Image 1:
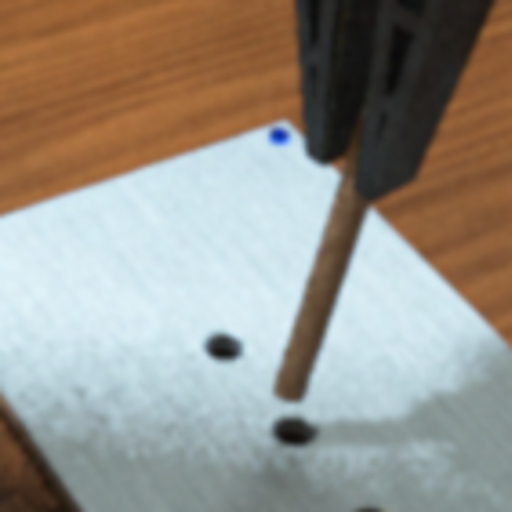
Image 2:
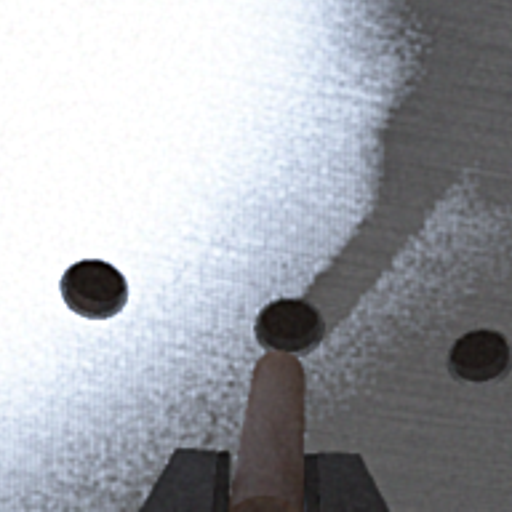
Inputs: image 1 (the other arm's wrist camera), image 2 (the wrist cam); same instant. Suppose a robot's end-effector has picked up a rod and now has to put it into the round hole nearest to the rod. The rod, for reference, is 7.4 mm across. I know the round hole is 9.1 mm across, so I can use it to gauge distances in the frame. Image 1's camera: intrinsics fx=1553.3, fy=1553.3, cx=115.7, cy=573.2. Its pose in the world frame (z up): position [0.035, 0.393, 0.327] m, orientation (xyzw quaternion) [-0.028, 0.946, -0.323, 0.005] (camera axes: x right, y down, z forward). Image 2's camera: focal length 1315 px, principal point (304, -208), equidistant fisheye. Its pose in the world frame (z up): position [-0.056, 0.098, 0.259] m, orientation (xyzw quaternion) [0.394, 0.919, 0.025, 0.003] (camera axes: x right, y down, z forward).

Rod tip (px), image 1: (287, 394)
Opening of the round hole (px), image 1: (294, 429)
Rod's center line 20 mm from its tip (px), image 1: (314, 315)
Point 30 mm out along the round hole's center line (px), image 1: (309, 328)
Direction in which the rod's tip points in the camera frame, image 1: [-0.20, 0.73, 0.65]
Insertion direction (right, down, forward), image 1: [-0.01, 0.61, 0.79]
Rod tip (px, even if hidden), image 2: (278, 374)
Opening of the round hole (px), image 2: (289, 328)
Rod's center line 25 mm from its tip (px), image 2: (274, 418)
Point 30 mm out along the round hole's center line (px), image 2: (290, 428)
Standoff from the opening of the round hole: 11.1 mm
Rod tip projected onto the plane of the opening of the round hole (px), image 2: (278, 340)
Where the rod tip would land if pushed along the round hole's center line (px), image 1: (282, 430)
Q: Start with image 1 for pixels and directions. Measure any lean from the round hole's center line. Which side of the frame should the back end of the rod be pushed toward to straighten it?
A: Left
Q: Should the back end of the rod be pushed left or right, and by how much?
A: Left, 9°
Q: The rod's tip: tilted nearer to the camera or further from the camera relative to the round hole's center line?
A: Nearer
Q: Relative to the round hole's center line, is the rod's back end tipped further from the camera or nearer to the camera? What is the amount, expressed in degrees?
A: 12 deg further
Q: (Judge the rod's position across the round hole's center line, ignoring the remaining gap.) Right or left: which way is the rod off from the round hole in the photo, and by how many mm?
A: Left, 2.5 mm
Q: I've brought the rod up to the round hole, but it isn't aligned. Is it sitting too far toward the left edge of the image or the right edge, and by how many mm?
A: The left edge, 2.5 mm
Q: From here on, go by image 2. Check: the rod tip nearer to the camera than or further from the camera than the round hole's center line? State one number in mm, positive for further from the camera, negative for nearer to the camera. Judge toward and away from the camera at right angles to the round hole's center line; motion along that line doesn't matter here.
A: 2.1
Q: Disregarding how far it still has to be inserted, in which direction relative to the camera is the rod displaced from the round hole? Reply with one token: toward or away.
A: away
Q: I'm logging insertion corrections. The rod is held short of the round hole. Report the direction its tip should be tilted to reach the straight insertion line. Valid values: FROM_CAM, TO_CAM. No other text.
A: TO_CAM
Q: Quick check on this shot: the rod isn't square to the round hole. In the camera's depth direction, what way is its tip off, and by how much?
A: Away from the camera, 15°
